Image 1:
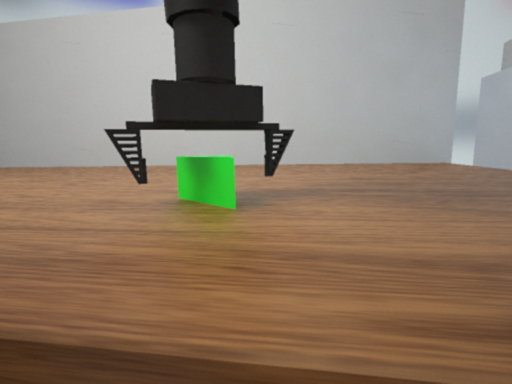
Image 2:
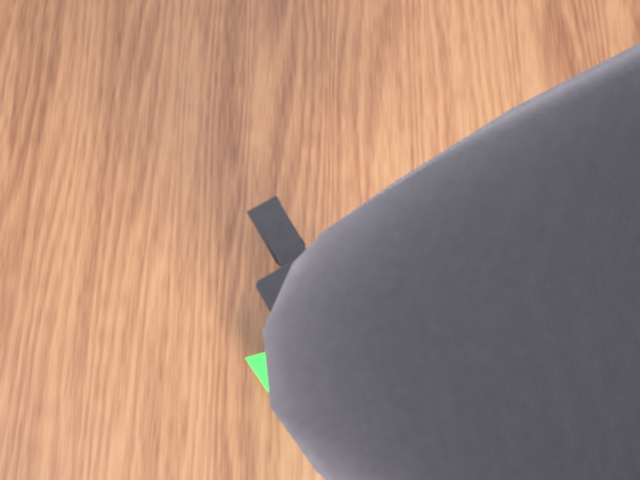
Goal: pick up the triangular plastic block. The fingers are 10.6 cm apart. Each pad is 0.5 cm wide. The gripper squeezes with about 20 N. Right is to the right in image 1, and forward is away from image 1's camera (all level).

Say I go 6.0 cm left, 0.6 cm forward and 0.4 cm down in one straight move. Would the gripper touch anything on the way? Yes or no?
Yes
